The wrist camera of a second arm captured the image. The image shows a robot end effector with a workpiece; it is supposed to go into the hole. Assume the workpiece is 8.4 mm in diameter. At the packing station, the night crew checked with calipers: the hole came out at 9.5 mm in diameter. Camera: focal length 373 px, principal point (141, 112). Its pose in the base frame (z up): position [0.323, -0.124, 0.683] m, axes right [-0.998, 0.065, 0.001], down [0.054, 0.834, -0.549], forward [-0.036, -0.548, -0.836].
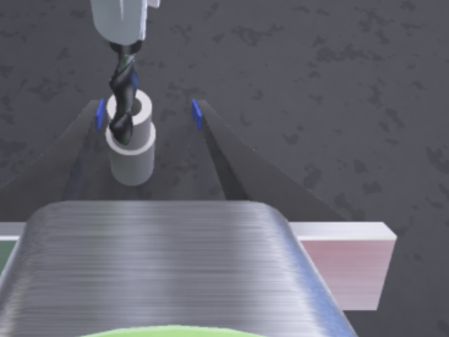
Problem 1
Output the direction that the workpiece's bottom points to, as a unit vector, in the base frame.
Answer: [0.09, 0.09, -0.99]
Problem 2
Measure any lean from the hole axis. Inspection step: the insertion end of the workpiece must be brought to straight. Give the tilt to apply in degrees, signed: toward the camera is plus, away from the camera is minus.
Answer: -5°
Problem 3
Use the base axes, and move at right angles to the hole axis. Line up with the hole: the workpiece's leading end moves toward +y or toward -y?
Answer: -y
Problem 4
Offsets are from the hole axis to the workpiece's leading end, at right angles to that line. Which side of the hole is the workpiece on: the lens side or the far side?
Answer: the lens side
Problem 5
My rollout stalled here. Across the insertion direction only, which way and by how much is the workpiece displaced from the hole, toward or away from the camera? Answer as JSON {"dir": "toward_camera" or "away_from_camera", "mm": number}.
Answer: {"dir": "toward_camera", "mm": 13.9}
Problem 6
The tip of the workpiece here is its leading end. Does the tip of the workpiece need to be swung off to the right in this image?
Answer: Yes.
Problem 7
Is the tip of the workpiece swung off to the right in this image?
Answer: No.
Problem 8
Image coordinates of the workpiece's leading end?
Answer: (120, 137)
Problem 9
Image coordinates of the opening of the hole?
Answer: (129, 106)
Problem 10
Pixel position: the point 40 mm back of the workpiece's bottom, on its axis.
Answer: (125, 49)
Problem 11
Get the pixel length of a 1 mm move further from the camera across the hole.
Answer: 2.2
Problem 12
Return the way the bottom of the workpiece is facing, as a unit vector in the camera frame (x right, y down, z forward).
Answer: [-0.08, 0.63, 0.78]
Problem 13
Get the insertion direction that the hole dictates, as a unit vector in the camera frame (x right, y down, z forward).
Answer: [0.00, 0.55, 0.84]
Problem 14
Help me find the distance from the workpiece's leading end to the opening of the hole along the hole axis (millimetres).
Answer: 1.9 mm
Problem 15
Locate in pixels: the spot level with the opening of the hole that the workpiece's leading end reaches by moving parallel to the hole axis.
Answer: (120, 139)
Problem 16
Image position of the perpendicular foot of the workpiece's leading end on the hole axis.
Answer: (129, 103)
